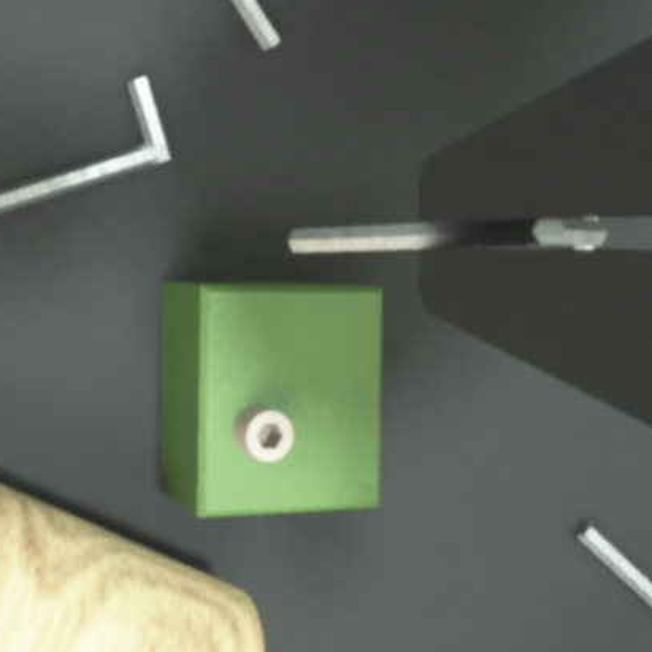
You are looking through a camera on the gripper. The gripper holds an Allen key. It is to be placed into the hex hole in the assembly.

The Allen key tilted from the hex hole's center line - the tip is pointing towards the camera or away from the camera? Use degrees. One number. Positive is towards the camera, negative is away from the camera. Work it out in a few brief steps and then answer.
Tip at (295, 240)
30 mm back along its center line: (503, 233)
If it were straight, that would be at (413, 239)
The difference has a component of 107.6 px away from the camera
At about 7.38 px/mm, that's 107.6 / 7.38 = 14.6 mm
Its rear end leans asin(14.6 / 30) = 29° that way, so its tip points towards the camera
Answer: 29
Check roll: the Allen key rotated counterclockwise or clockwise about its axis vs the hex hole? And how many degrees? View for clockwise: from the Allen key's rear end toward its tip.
counterclockwise, 1 degree
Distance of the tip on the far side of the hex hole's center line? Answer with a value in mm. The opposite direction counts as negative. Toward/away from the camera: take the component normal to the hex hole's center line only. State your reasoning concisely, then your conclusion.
Tip at (295, 240), hex hole at (269, 436)
Gap along the axis ≈ 9.2 mm
Pushed straight in, it lands at (267, 241)
Its miss has a component of 39.6 px towards the camera
Scale that way ≈ 6.04 px/mm
Offset = 39.6 / 6.04 = 6.6 mm
Answer: -6.6
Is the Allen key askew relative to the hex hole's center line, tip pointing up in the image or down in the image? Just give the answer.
down
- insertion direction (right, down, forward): [-0.26, 0.00, 0.96]
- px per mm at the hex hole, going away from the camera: 6.0
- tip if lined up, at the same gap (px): (297, 447)
